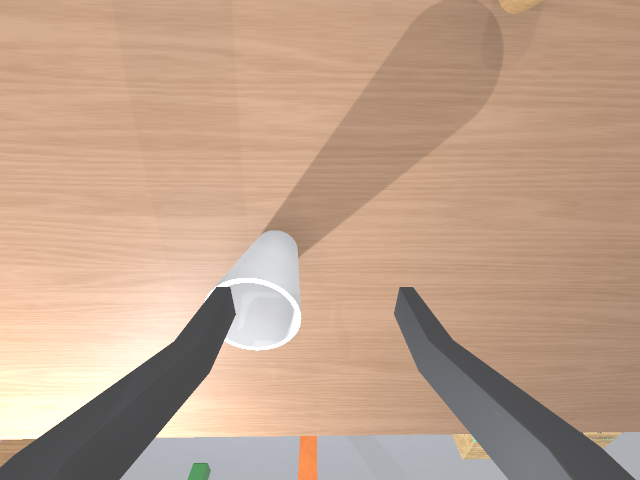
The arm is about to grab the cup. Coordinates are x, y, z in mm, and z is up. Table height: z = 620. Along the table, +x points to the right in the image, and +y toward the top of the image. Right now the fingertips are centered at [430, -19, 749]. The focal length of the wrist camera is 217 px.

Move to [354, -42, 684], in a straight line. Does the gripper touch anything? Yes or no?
Yes

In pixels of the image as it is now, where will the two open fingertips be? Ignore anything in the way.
[163, 265] and [258, 265]

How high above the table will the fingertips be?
64 mm

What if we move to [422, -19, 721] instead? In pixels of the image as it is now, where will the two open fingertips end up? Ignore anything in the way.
[234, 265] and [363, 265]

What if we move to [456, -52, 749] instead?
[297, 352] and [437, 352]

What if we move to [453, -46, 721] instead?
[296, 302] and [411, 302]

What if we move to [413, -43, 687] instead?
[244, 267] and [339, 267]
